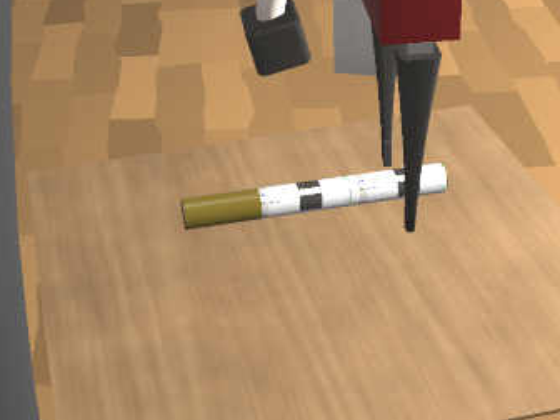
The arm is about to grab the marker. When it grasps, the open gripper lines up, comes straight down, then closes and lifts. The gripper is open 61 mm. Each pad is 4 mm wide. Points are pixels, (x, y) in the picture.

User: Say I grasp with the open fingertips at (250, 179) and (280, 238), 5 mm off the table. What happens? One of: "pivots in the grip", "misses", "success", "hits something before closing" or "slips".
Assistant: success
